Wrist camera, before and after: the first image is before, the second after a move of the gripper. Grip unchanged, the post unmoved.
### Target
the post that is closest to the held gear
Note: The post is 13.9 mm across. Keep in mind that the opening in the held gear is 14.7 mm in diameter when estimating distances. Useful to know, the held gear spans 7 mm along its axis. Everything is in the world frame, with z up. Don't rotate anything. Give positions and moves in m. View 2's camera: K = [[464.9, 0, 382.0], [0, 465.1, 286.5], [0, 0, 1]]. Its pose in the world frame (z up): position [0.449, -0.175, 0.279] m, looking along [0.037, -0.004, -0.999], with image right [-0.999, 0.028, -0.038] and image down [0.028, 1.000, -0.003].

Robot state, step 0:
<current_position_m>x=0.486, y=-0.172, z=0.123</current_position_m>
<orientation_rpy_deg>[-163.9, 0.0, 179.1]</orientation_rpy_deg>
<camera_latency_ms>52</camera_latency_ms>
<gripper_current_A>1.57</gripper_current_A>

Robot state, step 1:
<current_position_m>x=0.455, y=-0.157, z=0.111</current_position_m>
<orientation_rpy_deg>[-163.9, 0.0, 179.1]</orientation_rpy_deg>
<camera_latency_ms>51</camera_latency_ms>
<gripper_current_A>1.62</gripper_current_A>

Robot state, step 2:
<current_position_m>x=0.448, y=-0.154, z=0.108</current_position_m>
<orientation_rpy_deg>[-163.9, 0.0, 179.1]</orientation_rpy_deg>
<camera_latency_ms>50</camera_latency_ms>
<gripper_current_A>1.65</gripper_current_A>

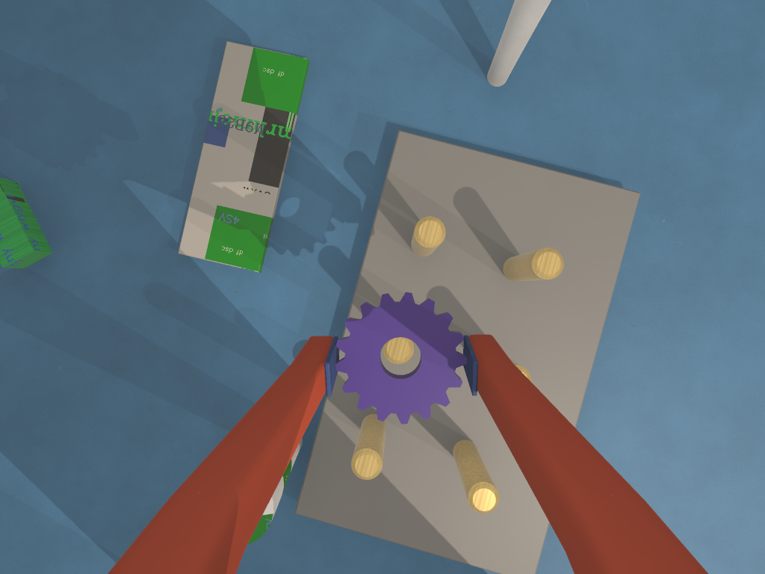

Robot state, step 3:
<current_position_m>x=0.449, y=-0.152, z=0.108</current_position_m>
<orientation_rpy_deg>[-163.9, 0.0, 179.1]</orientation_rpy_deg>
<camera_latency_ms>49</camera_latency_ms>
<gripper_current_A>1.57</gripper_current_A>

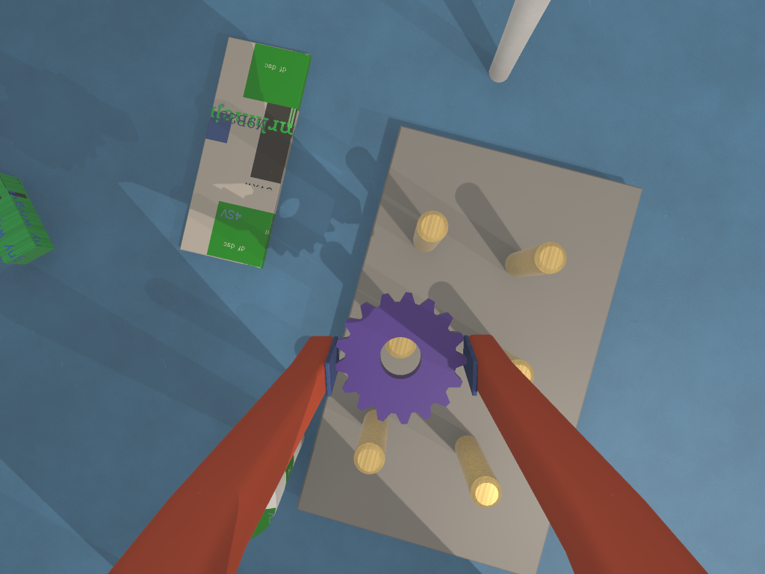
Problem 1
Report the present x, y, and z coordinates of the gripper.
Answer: x=0.449, y=-0.152, z=0.108
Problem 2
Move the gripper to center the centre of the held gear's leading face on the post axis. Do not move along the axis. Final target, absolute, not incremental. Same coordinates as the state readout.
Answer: x=0.449, y=-0.152, z=0.108
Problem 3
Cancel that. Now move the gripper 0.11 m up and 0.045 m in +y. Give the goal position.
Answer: x=0.449, y=-0.107, z=0.218
